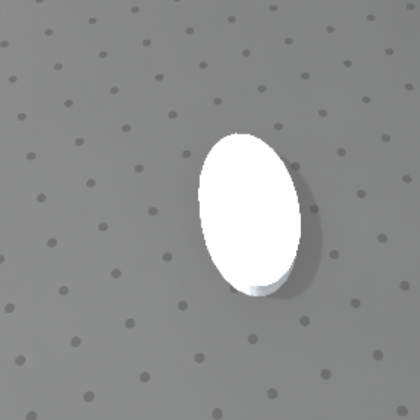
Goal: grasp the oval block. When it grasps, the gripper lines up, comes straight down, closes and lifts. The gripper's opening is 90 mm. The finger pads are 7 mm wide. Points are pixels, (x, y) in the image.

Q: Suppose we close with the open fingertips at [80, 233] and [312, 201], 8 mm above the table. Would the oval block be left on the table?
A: No
